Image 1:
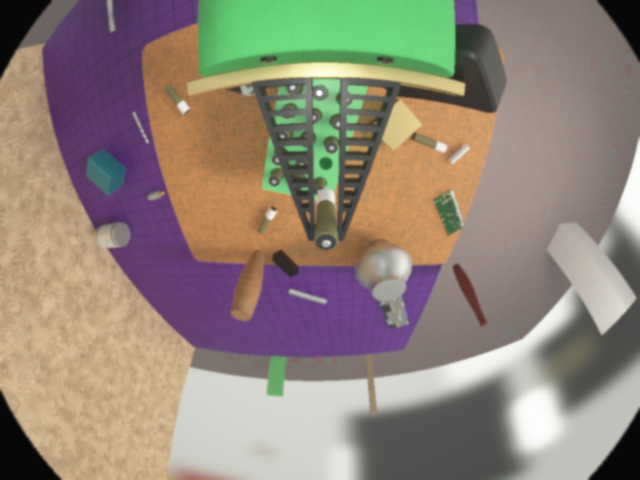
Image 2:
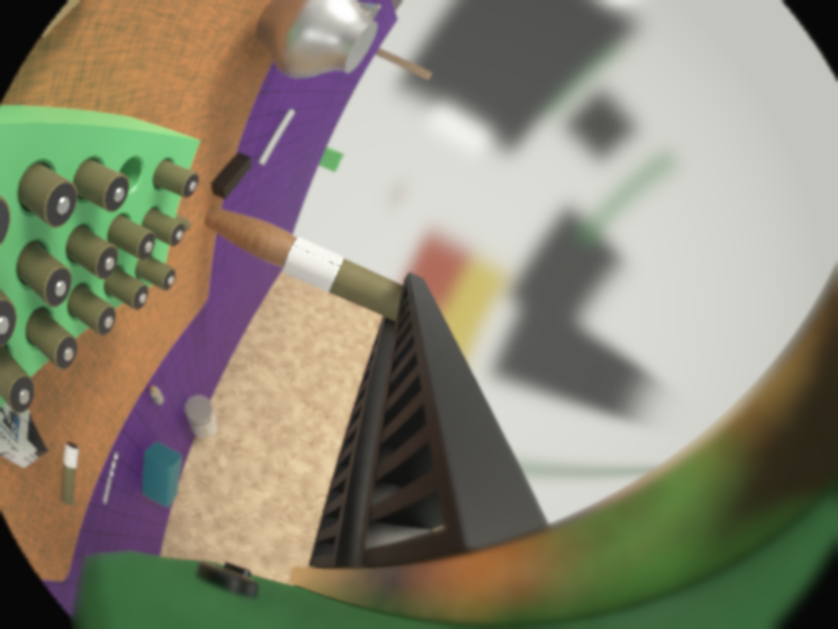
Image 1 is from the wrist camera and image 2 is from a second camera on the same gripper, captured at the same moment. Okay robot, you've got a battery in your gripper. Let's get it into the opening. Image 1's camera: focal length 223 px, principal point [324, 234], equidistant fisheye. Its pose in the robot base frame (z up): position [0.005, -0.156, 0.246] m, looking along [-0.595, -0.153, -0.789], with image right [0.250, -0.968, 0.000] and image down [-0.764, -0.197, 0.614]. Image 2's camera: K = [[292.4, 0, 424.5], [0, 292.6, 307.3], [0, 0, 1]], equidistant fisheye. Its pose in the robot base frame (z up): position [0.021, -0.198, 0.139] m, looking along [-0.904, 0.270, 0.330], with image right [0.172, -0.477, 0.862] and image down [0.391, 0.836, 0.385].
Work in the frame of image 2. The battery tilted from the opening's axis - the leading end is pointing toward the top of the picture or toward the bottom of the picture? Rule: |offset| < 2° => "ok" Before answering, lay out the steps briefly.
Leading end at [290, 254]
30 mm back along its center line: [386, 297]
If it were straight, that would be at [386, 297]
The difference has a component of 0.0 px toward the bottom of the picture
At about 3.49 px/mm, that's 0.0 / 3.49 = 0.0 mm
Its back end leans asin(0.0 / 30) = 0° that way
=> ok

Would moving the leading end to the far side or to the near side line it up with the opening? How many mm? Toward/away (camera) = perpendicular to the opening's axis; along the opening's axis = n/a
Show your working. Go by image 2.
Image 2: leading end at [290, 254], opening at [130, 175]
Image 1: leading end at [325, 196], opening at [325, 163]
Let g be the gap along the axis, d the offset away from image 2's camera, and s the offset downward in image 2
s ≈ 2.0 mm
In image 2 it looks 47.6 mm out along the axis: 0.72 g + 0.69 d - 0.01 s = 47.6
In image 1 it looks 0.2 mm across the axis (right is positive): -0.53 d - 0.85 s = 0.2
Solving: g = 69.6 mm, d = -3.6 mm
=> Far side, 3.6 mm

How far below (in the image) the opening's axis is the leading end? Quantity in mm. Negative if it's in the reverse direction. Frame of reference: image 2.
+2.0
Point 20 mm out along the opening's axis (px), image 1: [325, 172]
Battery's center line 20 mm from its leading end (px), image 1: [325, 213]
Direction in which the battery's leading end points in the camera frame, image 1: [0.00, -0.61, 0.79]
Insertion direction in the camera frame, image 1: [0.00, -0.61, 0.79]
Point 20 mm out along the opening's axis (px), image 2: [167, 191]
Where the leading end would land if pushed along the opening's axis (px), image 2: [122, 178]
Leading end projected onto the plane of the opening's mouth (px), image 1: [325, 159]
